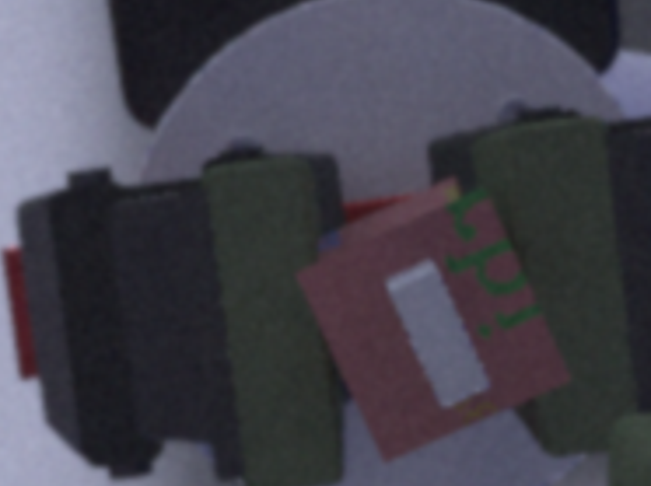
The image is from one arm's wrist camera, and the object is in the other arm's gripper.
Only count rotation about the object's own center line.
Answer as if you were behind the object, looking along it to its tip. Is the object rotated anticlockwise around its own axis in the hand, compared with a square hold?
no

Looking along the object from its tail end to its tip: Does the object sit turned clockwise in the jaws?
yes

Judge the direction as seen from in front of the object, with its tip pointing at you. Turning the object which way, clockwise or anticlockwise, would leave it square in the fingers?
clockwise

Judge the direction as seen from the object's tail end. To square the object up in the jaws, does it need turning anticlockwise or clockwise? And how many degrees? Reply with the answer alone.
anticlockwise, 17°
